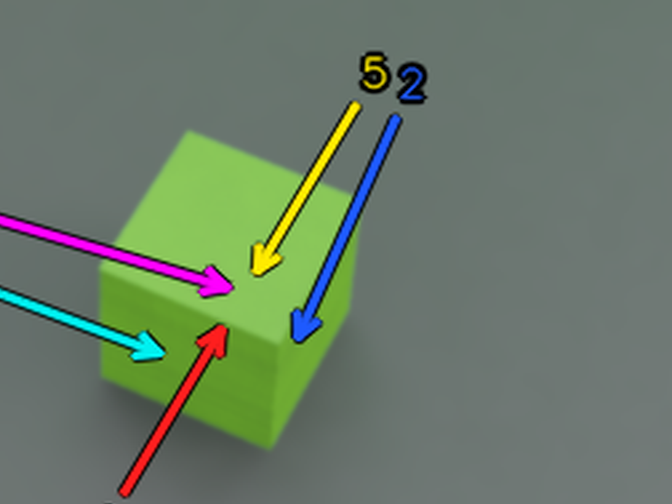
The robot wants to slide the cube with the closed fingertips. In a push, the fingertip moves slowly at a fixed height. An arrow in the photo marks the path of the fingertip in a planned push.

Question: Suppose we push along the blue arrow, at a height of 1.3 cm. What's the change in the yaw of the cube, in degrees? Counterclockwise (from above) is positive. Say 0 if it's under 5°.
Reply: -41
